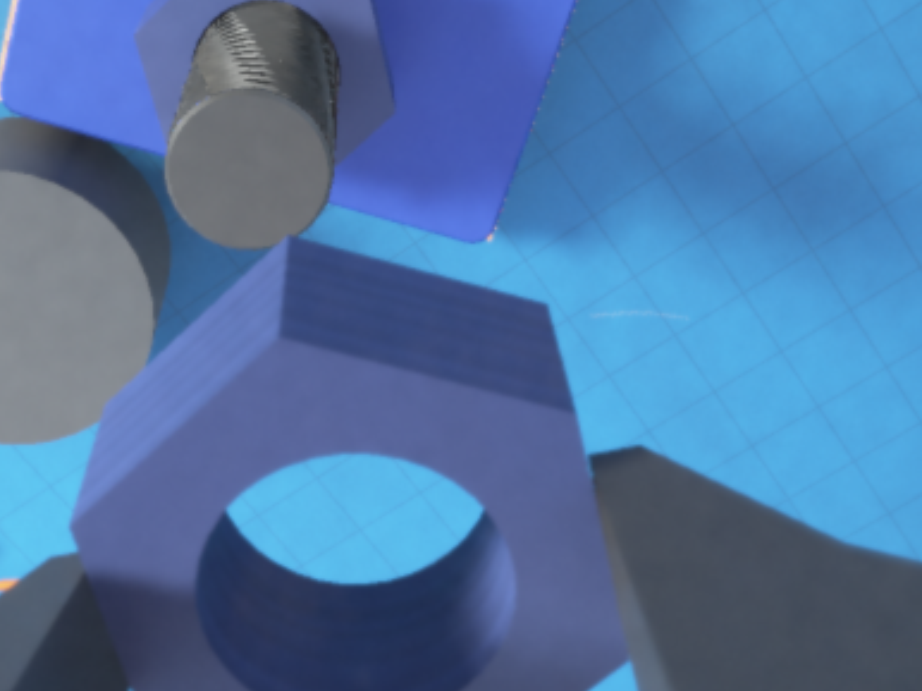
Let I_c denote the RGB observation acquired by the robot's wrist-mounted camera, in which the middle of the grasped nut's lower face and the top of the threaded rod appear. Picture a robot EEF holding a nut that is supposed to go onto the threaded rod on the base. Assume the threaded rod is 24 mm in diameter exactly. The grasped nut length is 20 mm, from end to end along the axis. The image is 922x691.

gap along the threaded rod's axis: 87.8 mm

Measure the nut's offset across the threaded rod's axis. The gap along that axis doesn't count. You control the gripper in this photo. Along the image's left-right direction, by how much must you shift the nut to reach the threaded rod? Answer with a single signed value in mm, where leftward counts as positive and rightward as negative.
+14.0 mm

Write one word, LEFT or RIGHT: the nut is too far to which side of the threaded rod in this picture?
RIGHT
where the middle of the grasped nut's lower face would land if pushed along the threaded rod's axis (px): (354, 150)
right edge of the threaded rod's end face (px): (327, 180)

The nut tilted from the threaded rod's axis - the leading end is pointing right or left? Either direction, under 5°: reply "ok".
ok

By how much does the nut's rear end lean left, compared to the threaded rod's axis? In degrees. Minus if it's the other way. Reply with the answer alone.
0
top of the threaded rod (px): (248, 173)
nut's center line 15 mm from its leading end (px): (355, 557)
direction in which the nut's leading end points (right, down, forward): [0.00, -0.45, 0.89]

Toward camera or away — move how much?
4.6 mm away from the camera.

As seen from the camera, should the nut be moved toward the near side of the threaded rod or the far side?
far
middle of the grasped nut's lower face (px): (355, 465)
